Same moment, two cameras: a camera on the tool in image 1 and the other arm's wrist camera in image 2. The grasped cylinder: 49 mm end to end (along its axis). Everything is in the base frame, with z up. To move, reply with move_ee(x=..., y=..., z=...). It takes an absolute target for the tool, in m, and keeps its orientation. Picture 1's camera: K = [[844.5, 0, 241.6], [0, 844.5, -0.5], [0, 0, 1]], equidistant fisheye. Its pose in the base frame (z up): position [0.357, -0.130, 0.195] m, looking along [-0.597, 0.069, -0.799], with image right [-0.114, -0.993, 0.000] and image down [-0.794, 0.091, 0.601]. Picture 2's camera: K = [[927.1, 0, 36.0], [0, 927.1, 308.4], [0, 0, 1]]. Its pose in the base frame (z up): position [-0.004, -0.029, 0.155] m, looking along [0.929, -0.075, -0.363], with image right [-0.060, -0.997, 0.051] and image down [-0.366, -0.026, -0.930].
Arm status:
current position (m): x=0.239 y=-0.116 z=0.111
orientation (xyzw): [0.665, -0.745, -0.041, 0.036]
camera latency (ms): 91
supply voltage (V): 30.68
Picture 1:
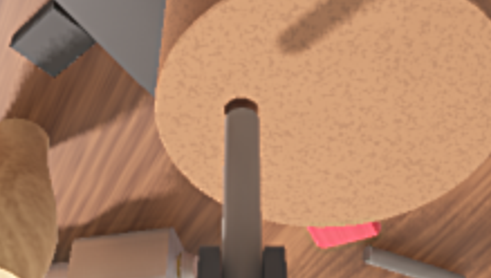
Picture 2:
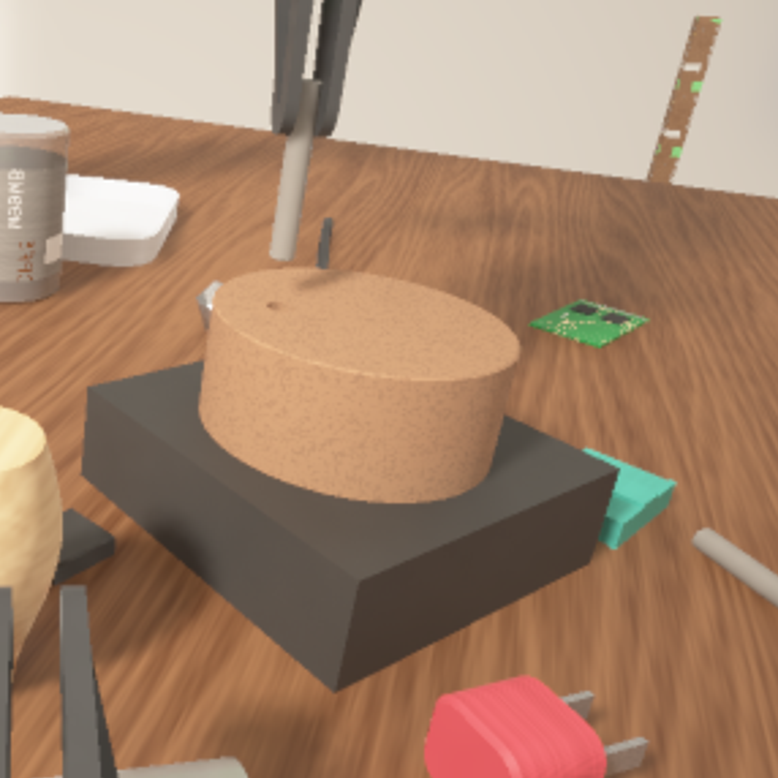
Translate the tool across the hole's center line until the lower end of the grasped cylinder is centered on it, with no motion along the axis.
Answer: move_ee(x=0.230, y=-0.115, z=0.111)
